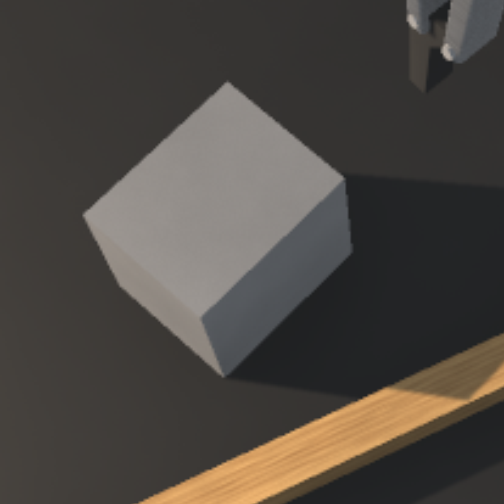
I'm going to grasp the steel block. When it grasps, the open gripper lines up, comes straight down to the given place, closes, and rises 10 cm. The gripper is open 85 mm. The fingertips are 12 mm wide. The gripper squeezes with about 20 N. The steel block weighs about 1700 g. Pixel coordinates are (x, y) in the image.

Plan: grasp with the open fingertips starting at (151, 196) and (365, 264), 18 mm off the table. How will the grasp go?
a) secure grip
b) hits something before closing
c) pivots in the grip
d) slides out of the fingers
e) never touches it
c
